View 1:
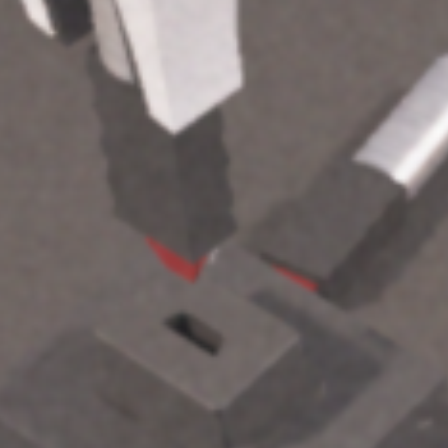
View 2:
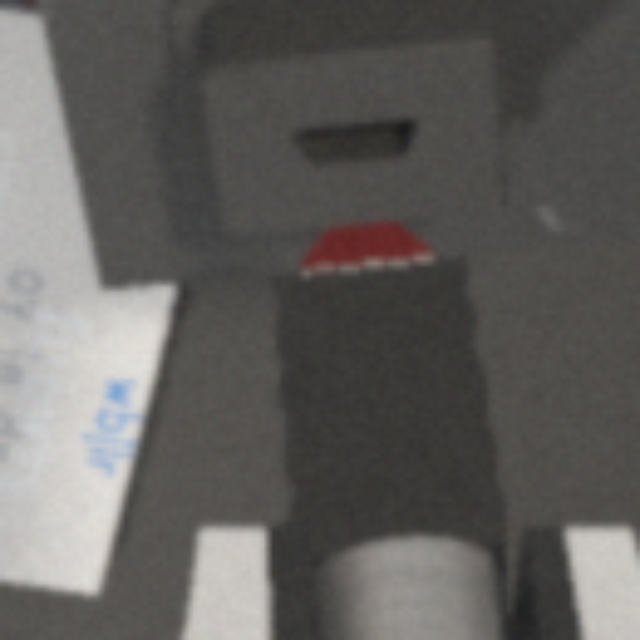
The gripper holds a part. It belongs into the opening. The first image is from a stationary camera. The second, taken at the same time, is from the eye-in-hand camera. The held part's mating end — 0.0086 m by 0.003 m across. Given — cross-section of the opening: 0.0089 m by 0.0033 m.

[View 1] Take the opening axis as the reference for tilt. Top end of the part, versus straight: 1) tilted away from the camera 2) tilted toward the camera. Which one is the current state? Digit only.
1
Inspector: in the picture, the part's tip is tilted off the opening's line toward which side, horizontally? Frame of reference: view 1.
Left
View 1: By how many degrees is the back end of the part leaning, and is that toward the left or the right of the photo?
3°, toward the right.
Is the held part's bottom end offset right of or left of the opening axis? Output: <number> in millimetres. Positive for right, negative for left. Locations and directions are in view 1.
0.1
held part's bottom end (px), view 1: (183, 271)
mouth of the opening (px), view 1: (196, 330)
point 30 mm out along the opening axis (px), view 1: (155, 145)
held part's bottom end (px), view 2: (363, 232)
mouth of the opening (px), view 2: (357, 144)
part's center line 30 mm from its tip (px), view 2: (402, 578)
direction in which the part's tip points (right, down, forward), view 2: [-0.04, -0.77, 0.64]
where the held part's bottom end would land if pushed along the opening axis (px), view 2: (356, 144)
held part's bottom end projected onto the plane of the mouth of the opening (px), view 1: (196, 330)
